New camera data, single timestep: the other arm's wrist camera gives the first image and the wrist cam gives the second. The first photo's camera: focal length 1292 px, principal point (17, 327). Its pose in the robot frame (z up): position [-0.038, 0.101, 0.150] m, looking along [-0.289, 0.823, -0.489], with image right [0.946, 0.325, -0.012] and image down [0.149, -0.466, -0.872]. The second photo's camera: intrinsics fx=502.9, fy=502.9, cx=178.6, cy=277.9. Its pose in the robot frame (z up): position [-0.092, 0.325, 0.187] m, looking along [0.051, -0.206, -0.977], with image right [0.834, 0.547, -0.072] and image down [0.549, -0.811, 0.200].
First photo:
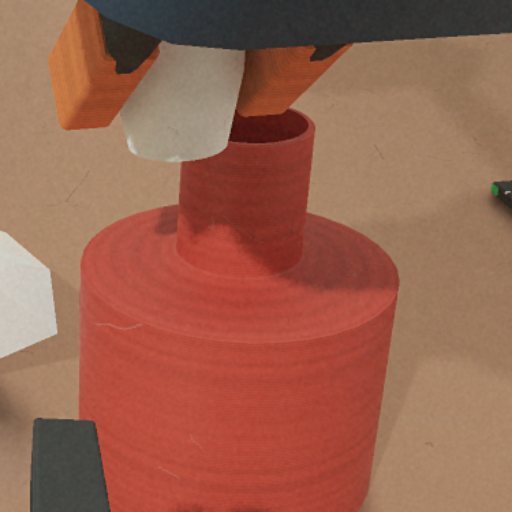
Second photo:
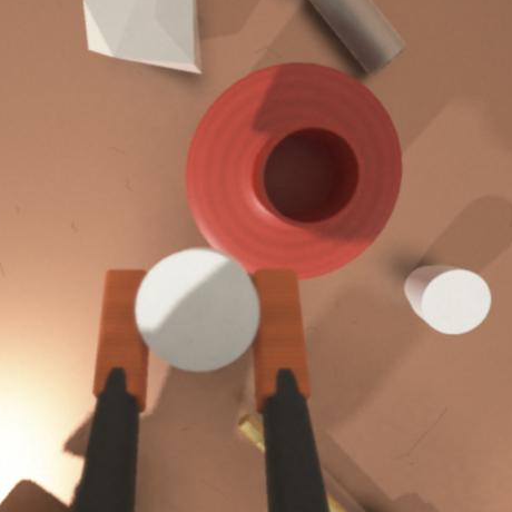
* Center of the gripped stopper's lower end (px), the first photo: (177, 144)
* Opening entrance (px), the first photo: (248, 121)
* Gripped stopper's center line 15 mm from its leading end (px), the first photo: (176, 56)
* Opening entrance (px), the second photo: (311, 176)
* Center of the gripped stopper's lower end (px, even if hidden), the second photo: (206, 287)
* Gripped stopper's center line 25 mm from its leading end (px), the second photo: (197, 310)
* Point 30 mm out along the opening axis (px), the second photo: (341, 176)
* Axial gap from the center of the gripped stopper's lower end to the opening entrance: 7.7 mm
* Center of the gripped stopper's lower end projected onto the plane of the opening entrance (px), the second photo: (206, 281)
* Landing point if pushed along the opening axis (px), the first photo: (175, 187)
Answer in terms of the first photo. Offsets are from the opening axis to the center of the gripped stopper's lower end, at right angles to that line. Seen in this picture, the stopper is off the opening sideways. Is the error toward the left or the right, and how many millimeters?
Toward the left, 12.3 mm
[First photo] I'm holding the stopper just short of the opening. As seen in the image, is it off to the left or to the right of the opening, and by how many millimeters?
To the left, 12.3 mm
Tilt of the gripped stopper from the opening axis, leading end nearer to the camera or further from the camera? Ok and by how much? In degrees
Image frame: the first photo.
Nearer, 1.2 degrees
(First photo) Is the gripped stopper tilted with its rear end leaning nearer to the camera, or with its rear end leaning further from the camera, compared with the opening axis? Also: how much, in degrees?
Further, 1.2 degrees
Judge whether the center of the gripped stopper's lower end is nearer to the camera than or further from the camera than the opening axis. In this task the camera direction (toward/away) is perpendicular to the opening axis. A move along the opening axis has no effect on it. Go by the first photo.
Nearer
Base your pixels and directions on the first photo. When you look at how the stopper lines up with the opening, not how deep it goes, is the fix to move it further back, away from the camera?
Yes
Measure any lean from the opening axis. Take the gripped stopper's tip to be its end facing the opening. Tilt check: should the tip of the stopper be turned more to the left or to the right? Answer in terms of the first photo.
left
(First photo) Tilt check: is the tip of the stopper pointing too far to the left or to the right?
right
